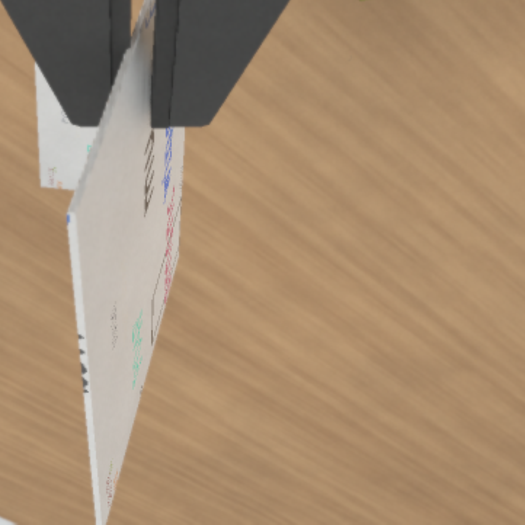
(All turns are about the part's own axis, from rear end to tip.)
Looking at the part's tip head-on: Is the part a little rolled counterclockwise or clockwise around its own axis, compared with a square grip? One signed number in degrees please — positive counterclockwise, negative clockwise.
14.5
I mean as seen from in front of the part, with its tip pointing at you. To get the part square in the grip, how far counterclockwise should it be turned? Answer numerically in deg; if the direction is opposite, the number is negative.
-14.5
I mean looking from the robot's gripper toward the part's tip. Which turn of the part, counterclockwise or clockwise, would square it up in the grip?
counterclockwise
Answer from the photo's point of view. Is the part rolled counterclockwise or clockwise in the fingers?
clockwise
